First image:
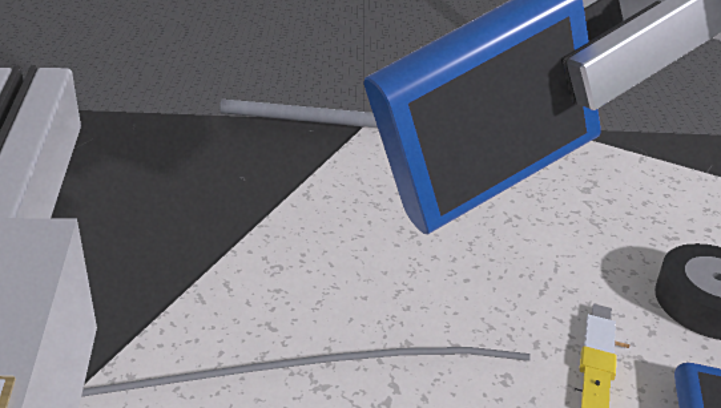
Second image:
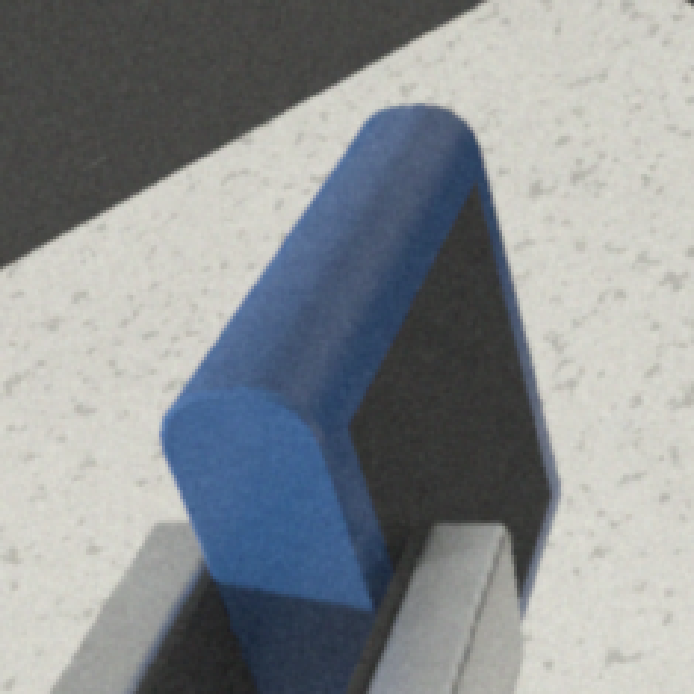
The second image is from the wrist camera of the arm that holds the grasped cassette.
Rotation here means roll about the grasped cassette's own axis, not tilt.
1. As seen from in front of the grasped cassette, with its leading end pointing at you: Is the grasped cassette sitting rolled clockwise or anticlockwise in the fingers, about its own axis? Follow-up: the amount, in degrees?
6° clockwise
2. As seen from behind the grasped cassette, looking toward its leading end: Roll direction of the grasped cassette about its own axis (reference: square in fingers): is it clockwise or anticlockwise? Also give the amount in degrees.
6° anticlockwise
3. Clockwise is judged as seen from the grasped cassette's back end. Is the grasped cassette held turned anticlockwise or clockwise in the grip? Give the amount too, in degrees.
6° anticlockwise
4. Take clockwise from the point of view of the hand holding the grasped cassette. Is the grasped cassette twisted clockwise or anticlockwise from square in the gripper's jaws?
anticlockwise
